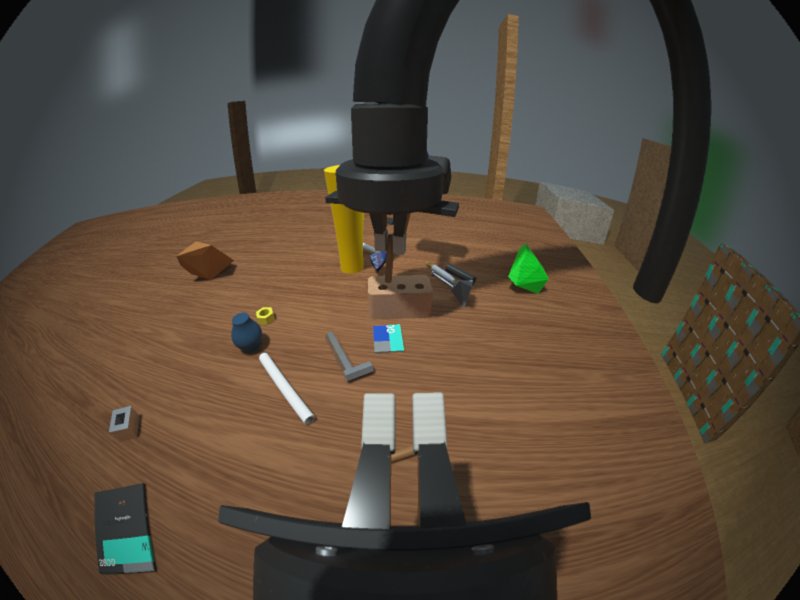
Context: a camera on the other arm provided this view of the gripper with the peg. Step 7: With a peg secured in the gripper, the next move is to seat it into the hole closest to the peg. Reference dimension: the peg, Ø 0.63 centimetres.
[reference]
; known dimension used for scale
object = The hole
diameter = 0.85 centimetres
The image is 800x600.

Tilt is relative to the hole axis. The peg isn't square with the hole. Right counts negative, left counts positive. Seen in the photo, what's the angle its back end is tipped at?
-5°
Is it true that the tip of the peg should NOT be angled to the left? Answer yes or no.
yes
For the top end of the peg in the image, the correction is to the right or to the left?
left
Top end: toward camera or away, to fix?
toward
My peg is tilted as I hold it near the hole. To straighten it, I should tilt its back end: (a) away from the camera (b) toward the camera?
b
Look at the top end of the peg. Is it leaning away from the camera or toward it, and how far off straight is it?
Away from the camera, 18 degrees
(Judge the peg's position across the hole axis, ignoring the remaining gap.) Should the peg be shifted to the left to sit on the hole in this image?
Yes
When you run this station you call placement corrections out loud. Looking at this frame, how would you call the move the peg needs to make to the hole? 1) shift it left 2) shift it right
1
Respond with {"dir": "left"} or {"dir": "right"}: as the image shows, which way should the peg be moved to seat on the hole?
{"dir": "left"}
